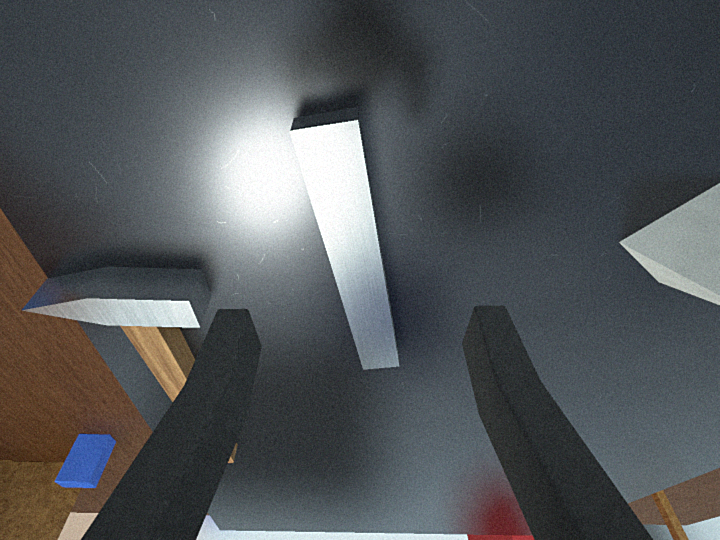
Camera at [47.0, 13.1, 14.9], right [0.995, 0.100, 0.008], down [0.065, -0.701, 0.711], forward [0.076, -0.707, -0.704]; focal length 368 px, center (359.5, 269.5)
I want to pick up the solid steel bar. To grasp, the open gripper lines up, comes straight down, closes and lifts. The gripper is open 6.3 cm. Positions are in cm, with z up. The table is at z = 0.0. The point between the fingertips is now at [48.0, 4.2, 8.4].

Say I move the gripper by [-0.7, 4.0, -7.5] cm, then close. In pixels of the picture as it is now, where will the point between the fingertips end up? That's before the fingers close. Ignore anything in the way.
[352, 92]

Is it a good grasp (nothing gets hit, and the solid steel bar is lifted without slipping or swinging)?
No.

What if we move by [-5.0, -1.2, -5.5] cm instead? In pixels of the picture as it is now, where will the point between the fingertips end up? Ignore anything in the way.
[237, 230]

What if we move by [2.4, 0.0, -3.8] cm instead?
[424, 248]

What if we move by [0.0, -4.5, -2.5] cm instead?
[350, 342]
